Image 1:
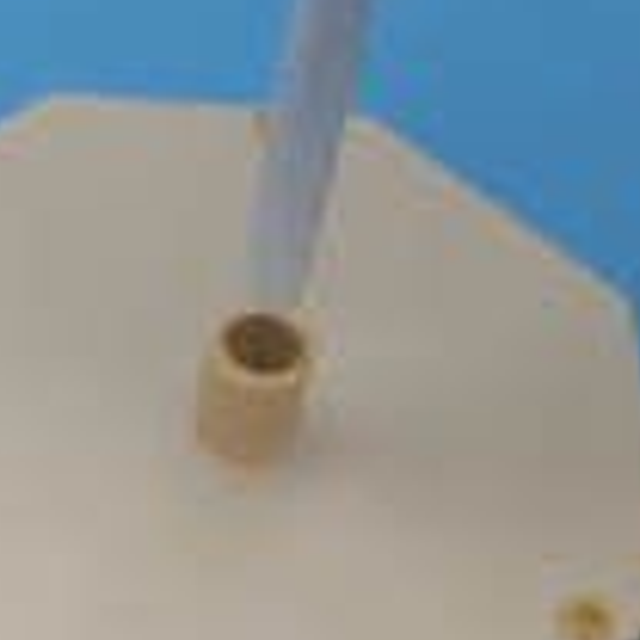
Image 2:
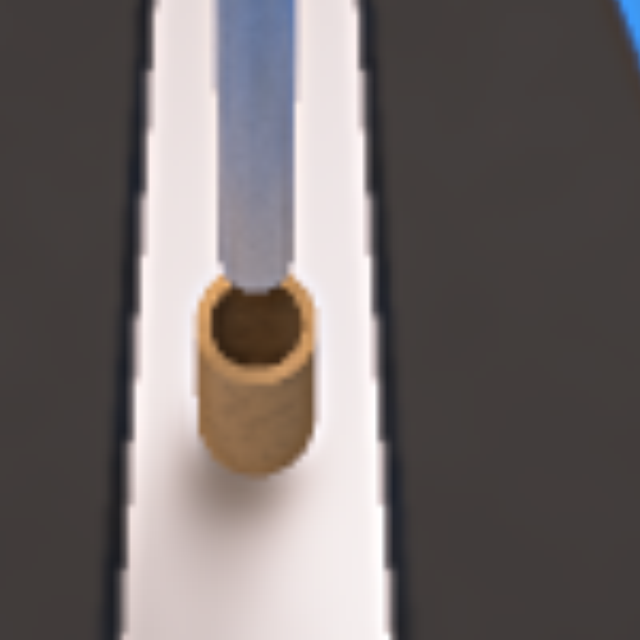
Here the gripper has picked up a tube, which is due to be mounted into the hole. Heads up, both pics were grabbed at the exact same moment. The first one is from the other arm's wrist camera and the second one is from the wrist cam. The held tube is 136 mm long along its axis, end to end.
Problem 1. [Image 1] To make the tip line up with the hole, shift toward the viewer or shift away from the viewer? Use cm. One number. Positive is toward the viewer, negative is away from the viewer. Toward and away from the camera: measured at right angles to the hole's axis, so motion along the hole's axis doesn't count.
-0.02
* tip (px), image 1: [270, 285]
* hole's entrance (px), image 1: [262, 344]
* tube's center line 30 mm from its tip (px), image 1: [323, 46]
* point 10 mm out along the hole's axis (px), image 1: [277, 277]
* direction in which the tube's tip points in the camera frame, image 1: [-0.05, 0.61, 0.79]
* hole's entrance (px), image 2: [256, 322]
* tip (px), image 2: [256, 255]
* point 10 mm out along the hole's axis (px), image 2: [256, 253]
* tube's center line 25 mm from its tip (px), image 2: [256, 65]
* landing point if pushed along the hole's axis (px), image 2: [256, 317]
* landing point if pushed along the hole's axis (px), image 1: [257, 345]
